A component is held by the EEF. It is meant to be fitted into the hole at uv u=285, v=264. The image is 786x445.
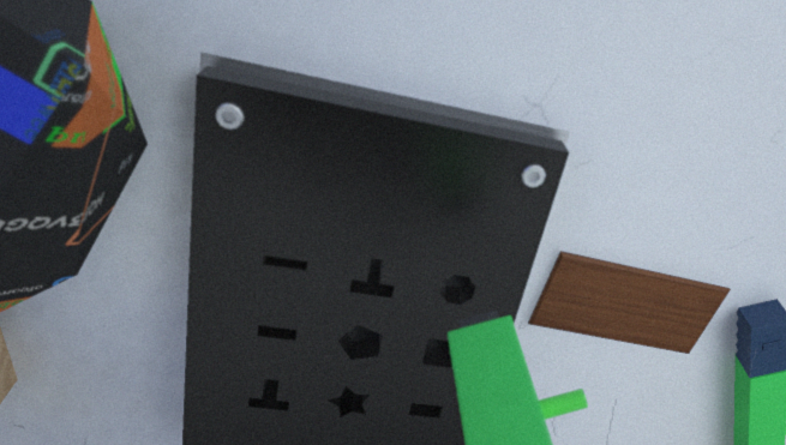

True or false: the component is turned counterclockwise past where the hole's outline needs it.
True
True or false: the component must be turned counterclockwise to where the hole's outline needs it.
False
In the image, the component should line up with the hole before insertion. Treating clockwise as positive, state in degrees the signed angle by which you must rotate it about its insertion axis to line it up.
+26°
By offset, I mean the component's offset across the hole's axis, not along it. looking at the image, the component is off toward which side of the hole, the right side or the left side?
the right side
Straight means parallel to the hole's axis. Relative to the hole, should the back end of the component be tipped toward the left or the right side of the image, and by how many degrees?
Toward the left side, 2 degrees
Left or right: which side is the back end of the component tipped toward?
Right
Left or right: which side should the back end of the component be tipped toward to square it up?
Left
